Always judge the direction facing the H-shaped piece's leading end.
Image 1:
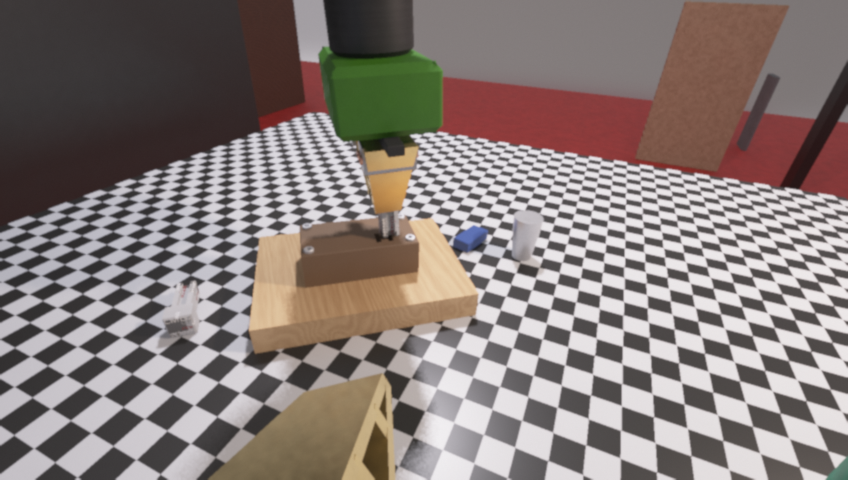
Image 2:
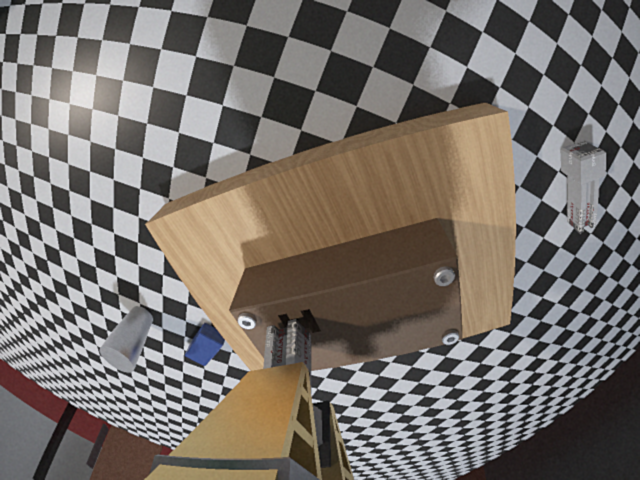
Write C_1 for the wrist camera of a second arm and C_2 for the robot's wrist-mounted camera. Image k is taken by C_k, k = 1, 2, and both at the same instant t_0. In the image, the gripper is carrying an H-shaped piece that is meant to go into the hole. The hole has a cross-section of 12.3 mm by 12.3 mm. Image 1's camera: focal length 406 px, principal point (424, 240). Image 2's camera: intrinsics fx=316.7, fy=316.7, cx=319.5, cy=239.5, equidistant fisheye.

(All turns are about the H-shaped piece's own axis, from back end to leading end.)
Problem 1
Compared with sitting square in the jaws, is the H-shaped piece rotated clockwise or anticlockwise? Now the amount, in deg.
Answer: 6° clockwise

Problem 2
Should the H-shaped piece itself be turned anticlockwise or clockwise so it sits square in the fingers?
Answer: Anticlockwise
